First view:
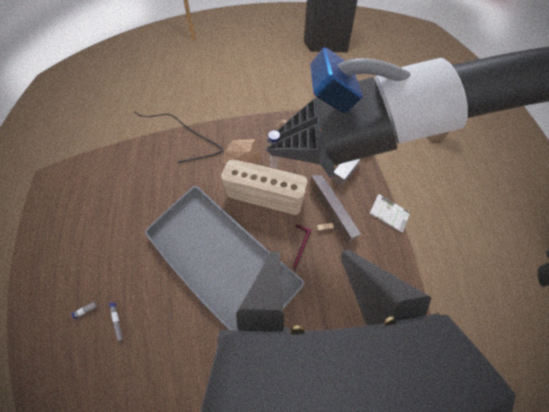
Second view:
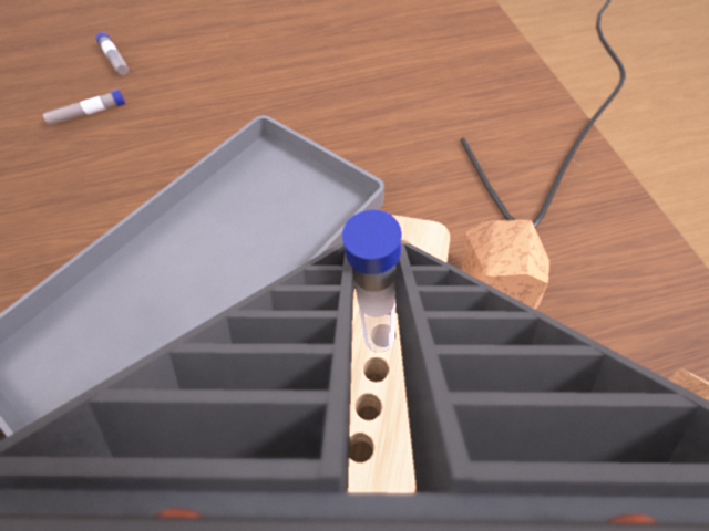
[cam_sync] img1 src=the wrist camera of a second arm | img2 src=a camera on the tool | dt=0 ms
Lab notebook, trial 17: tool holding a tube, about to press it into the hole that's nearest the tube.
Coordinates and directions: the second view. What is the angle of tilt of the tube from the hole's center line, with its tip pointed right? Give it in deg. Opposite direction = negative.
2
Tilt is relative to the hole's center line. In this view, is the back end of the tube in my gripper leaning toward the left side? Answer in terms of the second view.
Yes
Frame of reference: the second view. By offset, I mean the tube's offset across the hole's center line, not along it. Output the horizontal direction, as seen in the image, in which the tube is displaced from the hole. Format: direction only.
right
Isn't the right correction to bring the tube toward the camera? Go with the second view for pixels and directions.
No
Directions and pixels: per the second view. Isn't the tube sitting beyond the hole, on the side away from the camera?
No
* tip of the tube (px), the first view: (274, 165)
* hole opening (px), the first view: (273, 181)
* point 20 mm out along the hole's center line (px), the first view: (273, 173)
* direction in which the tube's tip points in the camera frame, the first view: [0.01, 0.43, 0.90]
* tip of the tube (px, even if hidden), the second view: (379, 338)
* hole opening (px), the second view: (375, 369)
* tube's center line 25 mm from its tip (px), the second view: (376, 305)
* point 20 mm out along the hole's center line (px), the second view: (376, 353)
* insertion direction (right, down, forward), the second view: [0.04, 0.50, 0.86]
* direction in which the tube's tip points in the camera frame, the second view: [0.08, 0.51, 0.86]
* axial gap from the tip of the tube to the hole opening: 0.0370 m
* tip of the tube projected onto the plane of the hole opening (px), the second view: (377, 371)
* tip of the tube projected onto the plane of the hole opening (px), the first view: (274, 181)
